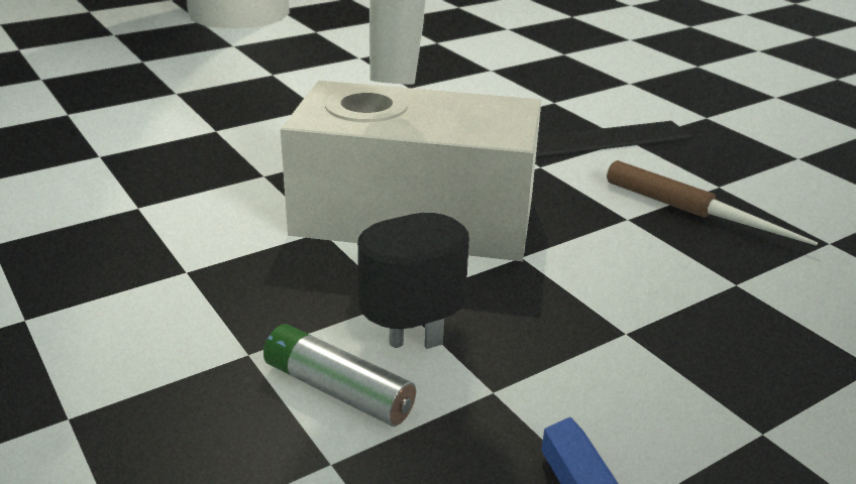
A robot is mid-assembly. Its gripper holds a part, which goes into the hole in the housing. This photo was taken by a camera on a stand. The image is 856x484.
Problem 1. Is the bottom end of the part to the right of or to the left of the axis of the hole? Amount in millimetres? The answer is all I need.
Right, 10.0 mm
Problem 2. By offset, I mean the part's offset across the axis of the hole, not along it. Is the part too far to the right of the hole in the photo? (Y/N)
Y
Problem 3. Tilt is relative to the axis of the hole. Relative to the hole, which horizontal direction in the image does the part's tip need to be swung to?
Right
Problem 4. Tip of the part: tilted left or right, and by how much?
Left by 4.0°
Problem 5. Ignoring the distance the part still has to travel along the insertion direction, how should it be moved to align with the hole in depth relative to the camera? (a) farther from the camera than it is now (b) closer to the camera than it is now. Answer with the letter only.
a
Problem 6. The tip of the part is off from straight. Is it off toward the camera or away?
toward
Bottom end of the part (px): [392, 81]
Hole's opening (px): [366, 102]
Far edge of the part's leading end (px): [391, 80]
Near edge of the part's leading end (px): [393, 83]
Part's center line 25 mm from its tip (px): [396, 14]
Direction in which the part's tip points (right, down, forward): [-0.08, 0.96, 0.26]
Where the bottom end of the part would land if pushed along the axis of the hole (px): [392, 113]
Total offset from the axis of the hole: 14.8 mm
